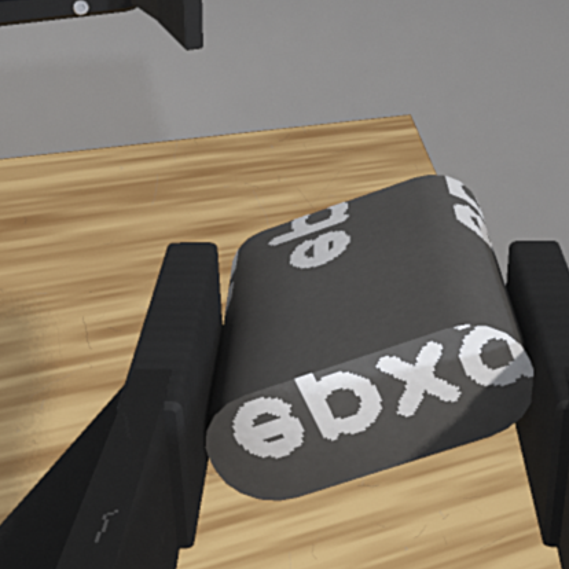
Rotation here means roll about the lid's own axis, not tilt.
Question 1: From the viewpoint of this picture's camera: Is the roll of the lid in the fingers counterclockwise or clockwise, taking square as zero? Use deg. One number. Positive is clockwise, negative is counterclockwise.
-20.6
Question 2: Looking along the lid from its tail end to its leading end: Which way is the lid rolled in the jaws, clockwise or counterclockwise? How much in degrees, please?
counterclockwise, 20.6°
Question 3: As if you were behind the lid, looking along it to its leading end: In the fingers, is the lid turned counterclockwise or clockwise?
counterclockwise
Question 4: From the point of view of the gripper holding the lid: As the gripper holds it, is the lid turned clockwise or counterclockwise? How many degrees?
counterclockwise, 20.6°
